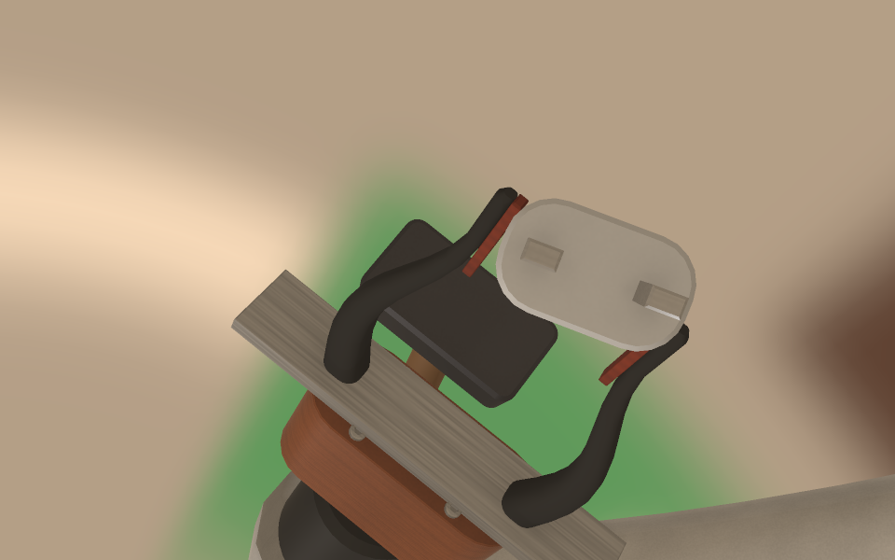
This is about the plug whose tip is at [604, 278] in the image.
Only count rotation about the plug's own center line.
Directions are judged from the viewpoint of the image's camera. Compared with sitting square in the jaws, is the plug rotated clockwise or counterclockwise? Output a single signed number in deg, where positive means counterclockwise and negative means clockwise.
18
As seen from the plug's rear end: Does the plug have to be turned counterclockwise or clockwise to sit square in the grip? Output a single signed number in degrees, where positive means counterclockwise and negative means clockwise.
18
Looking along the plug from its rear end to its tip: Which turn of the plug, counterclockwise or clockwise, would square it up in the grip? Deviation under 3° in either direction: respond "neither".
Counterclockwise
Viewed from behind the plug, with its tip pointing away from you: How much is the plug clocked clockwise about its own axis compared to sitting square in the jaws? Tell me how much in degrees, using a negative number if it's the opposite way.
18
